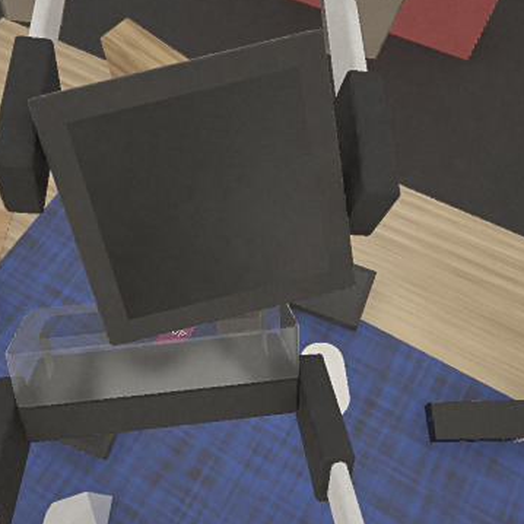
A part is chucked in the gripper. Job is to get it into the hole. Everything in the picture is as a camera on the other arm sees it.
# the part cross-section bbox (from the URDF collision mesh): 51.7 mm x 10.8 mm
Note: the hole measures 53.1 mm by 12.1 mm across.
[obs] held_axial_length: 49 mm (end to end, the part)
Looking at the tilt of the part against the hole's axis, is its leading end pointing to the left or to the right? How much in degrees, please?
Right, 9°
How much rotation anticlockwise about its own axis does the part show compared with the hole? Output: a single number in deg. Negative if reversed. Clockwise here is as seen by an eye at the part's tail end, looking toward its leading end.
0
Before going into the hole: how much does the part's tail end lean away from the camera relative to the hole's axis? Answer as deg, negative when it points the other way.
-1
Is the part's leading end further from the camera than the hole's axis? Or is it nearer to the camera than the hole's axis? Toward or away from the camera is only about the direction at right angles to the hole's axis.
Nearer
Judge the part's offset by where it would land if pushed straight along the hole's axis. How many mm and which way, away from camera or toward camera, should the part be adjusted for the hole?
15.8 mm away from the camera.
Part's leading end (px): (230, 306)
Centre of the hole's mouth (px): (154, 316)
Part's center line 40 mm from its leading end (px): (185, 113)
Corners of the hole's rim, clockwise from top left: (47, 316), (258, 296), (267, 316), (37, 339)
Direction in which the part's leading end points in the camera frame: [0.22, 0.90, 0.39]
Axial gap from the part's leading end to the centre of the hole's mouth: 8.1 mm
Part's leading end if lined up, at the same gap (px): (150, 285)
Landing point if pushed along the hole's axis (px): (232, 340)
